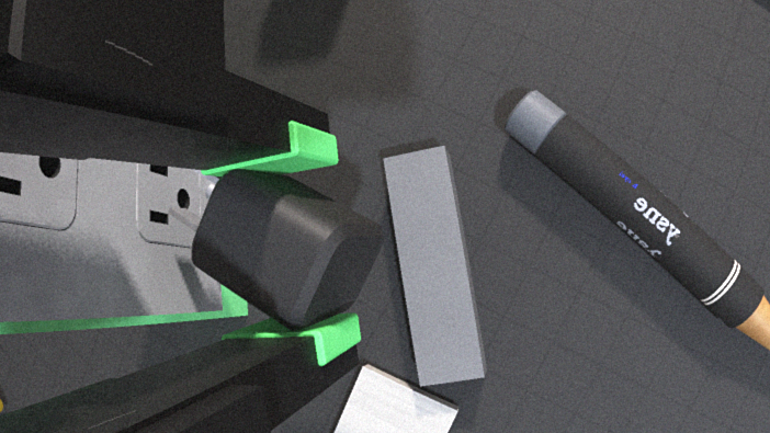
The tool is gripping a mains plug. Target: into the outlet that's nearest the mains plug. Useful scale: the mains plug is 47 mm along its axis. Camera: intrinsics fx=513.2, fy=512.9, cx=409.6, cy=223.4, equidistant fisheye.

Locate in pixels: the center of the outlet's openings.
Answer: (170, 196)
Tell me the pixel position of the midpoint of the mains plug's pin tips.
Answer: (197, 188)
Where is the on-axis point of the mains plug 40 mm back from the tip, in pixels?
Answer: (320, 263)
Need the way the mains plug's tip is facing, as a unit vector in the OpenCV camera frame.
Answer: [-0.86, -0.45, 0.22]
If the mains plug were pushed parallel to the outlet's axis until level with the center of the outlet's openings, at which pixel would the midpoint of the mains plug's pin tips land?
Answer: (172, 193)
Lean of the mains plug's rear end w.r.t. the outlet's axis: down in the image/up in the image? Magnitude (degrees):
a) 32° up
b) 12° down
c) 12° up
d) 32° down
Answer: d
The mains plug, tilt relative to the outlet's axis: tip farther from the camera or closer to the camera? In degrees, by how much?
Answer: Farther, 10°
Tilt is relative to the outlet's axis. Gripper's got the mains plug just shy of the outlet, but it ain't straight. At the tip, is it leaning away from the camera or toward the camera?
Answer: Away
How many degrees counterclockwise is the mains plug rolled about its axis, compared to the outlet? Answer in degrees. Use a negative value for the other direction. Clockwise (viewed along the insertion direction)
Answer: 7
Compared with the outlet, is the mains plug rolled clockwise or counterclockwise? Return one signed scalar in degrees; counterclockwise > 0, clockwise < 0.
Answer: 7
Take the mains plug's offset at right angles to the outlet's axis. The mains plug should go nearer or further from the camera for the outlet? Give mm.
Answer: Nearer, 1.2 mm.
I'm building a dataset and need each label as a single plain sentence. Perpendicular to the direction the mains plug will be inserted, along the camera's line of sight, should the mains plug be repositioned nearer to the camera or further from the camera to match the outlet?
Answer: It should be repositioned nearer to the camera.
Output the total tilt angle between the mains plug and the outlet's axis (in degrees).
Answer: 34°
